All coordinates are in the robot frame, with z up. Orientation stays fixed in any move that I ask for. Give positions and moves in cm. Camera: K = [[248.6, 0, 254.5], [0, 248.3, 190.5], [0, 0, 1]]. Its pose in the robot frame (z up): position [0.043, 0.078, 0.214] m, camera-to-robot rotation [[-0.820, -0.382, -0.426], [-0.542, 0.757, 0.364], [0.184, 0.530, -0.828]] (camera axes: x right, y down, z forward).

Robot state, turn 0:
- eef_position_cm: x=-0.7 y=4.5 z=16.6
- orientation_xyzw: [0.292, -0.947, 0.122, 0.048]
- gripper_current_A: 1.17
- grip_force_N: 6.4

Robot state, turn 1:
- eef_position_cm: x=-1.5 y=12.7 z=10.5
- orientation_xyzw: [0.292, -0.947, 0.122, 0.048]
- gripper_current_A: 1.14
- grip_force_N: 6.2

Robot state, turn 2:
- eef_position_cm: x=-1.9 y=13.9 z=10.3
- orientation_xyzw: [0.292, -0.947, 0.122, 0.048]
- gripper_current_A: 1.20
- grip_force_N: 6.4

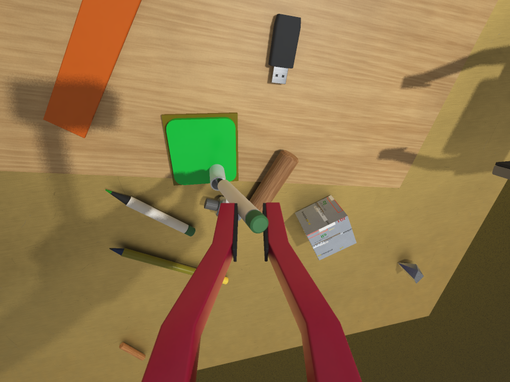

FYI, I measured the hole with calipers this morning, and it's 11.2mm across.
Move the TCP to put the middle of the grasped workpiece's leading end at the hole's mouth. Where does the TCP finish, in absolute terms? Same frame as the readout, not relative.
x=-2.3 y=14.4 z=10.1
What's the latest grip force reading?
6.4 N
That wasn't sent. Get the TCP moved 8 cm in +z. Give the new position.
x=-1.9 y=13.9 z=18.3
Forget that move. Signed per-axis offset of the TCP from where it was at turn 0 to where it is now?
x=-1.2 y=9.4 z=-6.3
